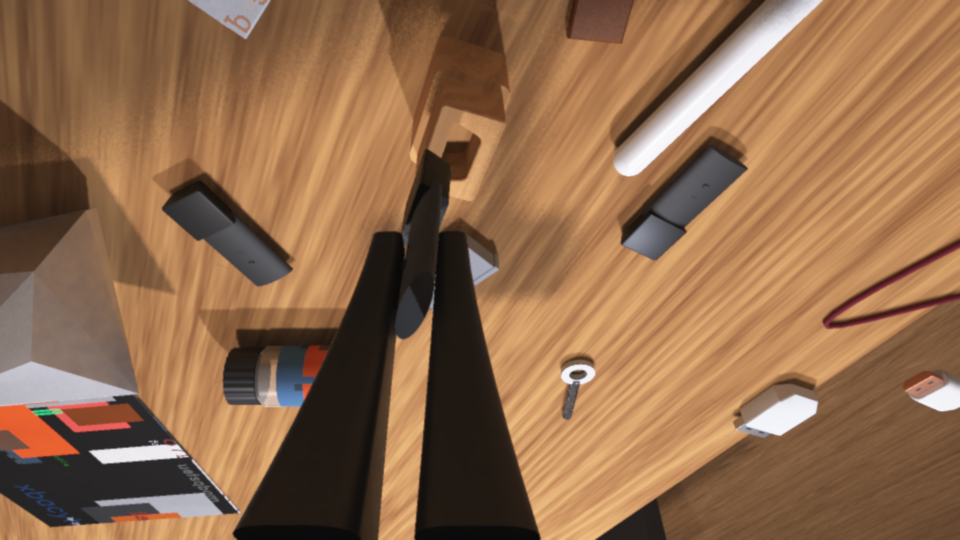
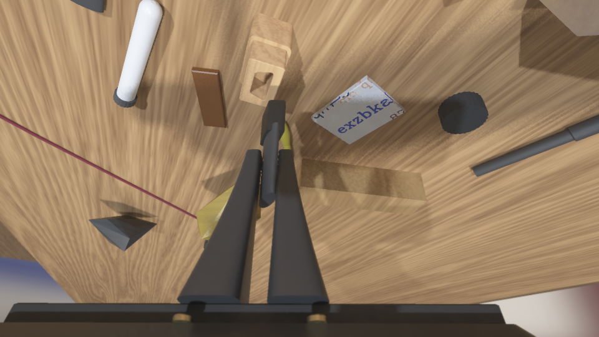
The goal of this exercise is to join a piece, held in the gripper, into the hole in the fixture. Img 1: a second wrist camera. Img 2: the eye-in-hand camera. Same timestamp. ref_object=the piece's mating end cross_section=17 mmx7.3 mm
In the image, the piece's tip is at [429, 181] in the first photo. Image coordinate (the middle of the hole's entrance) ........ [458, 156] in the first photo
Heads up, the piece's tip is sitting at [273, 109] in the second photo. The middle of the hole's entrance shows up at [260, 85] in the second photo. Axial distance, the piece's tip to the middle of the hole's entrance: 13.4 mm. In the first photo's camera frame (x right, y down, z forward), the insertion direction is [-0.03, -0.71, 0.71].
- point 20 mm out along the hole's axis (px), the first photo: [459, 205]
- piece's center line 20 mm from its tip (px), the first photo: [423, 230]
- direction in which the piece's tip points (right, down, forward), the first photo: [0.00, -0.62, 0.78]
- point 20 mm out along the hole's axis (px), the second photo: [255, 116]
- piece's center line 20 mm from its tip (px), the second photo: [270, 147]
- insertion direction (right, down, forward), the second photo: [0.04, -0.83, 0.56]
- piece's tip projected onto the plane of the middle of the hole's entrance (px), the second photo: [275, 89]
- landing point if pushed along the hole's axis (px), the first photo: [431, 149]
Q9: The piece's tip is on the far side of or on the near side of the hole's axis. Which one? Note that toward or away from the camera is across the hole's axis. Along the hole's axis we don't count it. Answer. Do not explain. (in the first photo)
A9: near side
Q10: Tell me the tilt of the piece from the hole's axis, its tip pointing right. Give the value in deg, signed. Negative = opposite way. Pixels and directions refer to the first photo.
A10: 2
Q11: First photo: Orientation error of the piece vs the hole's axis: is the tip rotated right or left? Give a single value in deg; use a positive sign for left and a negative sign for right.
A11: -2
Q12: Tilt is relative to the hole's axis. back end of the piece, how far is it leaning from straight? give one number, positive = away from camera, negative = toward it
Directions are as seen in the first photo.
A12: -6°
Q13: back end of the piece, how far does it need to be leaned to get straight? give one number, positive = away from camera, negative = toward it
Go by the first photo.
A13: +6°
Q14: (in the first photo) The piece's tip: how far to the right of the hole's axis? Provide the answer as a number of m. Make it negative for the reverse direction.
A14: -0.0070
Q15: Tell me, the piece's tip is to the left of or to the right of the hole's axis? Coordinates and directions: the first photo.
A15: left
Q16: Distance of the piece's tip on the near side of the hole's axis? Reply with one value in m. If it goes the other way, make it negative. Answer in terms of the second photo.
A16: -0.0008
